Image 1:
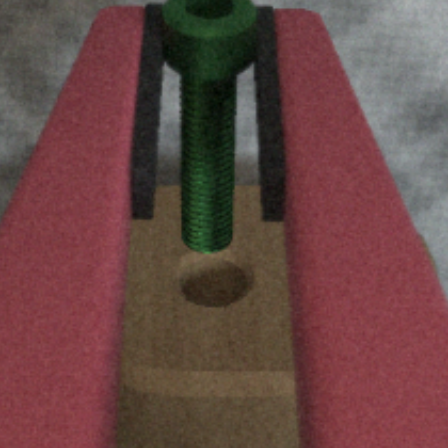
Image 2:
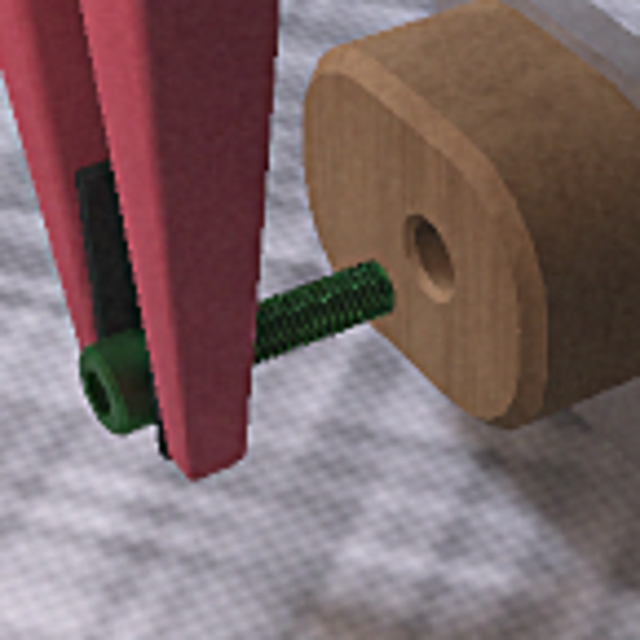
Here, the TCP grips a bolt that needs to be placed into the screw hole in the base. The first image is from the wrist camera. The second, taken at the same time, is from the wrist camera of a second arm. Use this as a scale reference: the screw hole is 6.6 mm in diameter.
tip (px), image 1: x=207, y=236
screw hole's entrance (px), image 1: x=212, y=276
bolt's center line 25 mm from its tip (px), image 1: x=209, y=17
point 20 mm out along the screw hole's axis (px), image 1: x=214, y=118
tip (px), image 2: x=381, y=286
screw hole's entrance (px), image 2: x=428, y=258
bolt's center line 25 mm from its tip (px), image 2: x=111, y=388
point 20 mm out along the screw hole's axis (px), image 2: x=221, y=337
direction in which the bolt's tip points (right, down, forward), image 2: [0.80, -0.38, 0.46]
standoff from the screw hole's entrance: 0.0051 m
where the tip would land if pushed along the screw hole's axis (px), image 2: x=432, y=266
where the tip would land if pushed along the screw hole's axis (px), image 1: x=207, y=273
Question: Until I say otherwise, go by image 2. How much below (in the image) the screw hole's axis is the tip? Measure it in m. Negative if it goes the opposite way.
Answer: 0.0007
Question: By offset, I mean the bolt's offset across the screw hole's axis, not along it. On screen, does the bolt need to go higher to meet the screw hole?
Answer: Yes
